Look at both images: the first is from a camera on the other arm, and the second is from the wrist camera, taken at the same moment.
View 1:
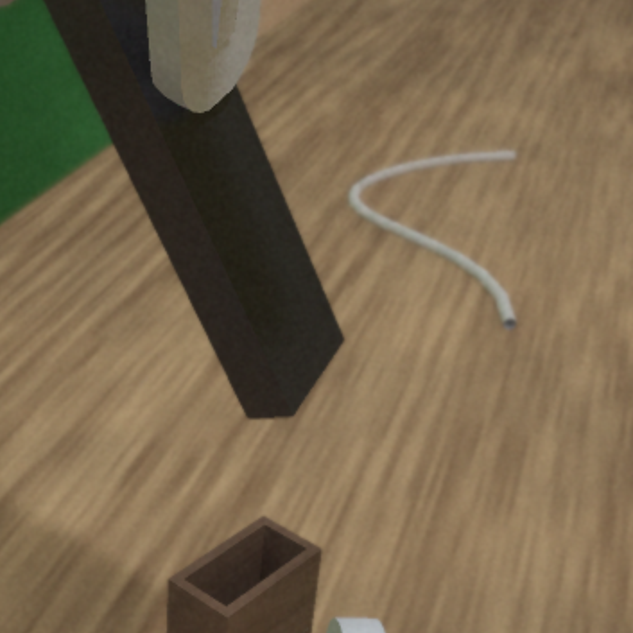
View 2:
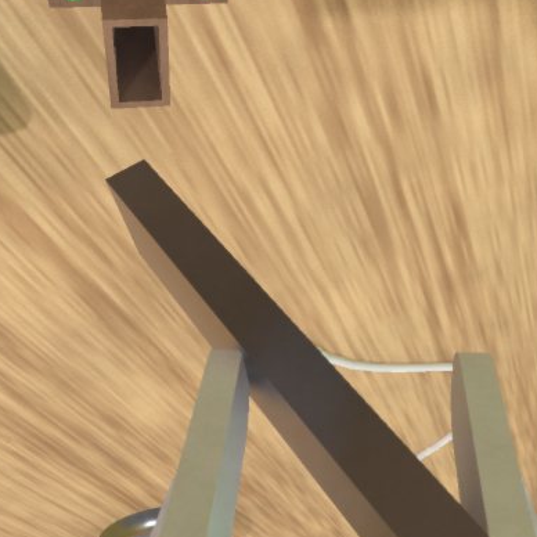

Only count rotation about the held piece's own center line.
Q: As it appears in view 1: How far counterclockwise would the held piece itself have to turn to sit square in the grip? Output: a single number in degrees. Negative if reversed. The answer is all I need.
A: -11.9

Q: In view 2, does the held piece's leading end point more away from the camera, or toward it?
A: away

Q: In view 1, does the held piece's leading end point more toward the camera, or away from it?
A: away
